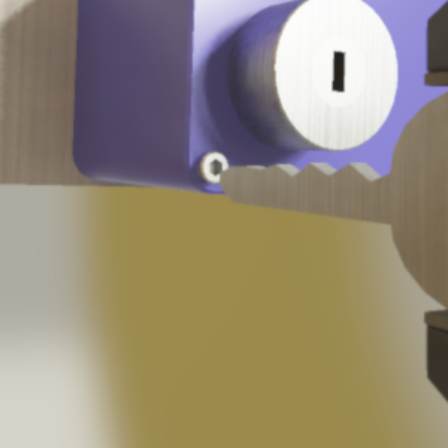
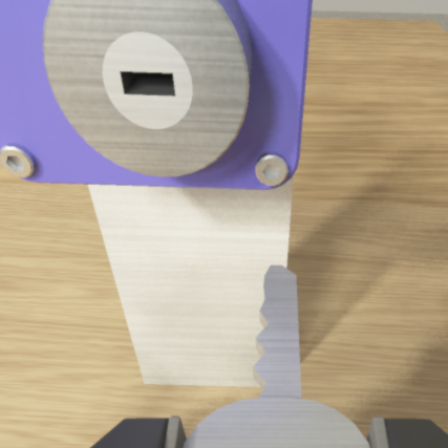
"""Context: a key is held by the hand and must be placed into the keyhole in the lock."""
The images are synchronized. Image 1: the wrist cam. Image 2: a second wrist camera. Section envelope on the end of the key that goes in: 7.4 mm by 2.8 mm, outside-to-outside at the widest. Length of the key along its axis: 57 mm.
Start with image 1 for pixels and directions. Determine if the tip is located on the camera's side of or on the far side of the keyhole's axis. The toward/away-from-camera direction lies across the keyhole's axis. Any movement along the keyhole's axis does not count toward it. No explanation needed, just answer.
Camera's side

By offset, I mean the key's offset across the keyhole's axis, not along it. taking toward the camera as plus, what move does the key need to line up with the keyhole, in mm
-31.4 mm

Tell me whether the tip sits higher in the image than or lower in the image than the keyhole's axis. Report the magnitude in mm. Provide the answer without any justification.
Lower, 18.7 mm

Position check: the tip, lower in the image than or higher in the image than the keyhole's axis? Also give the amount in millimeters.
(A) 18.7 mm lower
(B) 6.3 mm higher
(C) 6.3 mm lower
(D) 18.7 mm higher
A

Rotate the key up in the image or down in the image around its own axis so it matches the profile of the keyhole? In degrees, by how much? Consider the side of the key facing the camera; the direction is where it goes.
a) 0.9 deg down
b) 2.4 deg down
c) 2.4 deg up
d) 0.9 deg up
c

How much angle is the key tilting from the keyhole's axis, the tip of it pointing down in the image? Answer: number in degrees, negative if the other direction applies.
0.0
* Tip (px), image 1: x=226, y=178
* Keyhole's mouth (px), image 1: x=338, y=71
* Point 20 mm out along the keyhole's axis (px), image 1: x=443, y=60
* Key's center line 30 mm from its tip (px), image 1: x=391, y=193
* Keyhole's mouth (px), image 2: x=148, y=83
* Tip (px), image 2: x=276, y=270
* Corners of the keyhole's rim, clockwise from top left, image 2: x=119, y=71, x=173, y=72, x=175, y=96, x=124, y=94
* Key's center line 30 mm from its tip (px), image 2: x=276, y=398
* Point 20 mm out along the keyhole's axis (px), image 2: x=119, y=145
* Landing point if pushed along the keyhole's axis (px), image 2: x=276, y=251
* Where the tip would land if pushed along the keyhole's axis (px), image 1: x=202, y=176
